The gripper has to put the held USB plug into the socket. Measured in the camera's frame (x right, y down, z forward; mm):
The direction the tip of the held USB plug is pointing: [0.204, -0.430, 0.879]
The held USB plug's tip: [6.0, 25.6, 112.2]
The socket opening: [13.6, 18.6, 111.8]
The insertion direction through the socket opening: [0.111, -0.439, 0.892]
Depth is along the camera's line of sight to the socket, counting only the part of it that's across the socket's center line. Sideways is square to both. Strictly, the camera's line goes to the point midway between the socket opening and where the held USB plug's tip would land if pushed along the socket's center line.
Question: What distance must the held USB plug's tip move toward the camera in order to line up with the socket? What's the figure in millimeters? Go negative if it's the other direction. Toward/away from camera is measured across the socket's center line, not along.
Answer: +7
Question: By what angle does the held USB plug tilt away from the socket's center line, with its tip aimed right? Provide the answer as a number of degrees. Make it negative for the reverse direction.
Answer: +5
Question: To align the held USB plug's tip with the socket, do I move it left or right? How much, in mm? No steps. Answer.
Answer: 7 mm right
